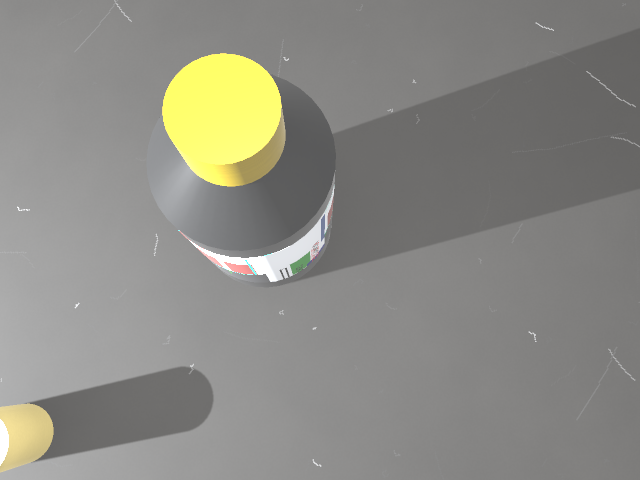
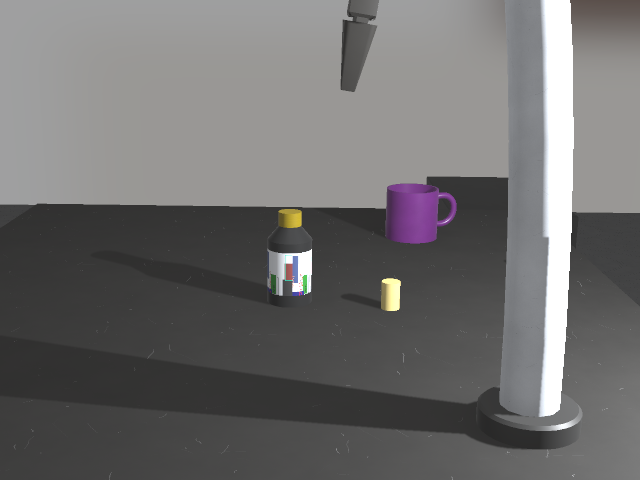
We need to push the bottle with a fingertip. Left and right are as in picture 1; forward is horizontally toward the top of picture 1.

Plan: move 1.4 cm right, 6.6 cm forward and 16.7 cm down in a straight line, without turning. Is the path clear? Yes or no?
No
